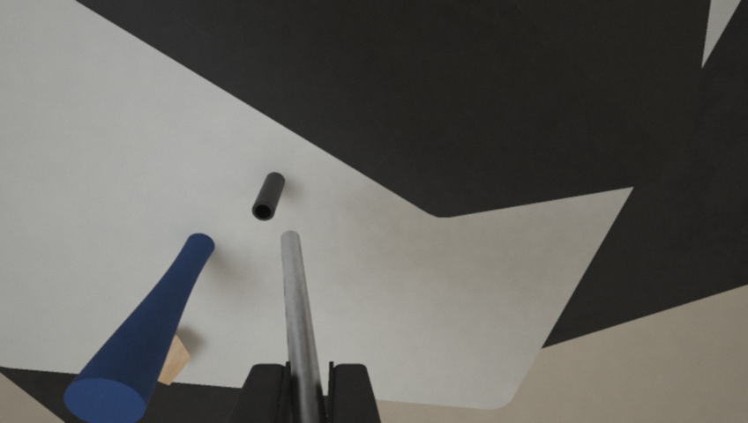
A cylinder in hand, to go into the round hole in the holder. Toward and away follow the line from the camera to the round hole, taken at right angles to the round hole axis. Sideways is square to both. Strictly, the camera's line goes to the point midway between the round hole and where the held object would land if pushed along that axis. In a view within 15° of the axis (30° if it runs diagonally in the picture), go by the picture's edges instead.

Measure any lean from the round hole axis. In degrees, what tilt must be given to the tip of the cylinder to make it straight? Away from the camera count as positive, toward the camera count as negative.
-5°

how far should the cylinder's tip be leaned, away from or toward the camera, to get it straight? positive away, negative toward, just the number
-5°

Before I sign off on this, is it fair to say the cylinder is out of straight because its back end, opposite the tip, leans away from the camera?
No

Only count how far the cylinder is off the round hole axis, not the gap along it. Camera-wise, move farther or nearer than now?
Farther

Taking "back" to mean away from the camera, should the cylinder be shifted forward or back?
back

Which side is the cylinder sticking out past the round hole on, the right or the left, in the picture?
right

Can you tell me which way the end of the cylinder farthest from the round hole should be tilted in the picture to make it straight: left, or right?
Left

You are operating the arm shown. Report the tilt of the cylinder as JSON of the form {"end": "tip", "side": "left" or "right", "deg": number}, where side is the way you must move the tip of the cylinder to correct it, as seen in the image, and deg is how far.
{"end": "tip", "side": "right", "deg": 9}
